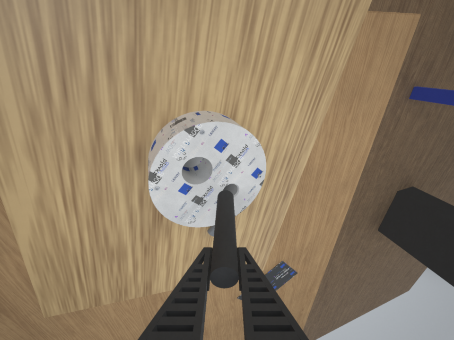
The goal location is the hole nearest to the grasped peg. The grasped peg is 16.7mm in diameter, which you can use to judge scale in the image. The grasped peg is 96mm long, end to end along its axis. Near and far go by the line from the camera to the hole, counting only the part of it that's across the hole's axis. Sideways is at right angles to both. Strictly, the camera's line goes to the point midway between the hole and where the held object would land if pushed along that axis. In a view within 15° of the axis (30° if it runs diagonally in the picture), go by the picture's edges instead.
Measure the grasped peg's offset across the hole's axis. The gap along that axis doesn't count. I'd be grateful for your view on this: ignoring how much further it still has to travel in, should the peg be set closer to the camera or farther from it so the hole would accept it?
farther
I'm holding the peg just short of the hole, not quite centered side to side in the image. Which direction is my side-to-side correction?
Rightward.
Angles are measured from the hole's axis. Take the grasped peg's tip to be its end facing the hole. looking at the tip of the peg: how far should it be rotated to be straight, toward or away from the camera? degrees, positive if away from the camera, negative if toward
-17°
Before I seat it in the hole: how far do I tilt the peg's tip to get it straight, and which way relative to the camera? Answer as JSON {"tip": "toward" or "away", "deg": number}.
{"tip": "toward", "deg": 17}
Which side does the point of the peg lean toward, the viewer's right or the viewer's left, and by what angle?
The viewer's right, 14°
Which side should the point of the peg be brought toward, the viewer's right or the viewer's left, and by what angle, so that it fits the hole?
The viewer's left, 14°
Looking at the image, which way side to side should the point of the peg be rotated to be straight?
Left
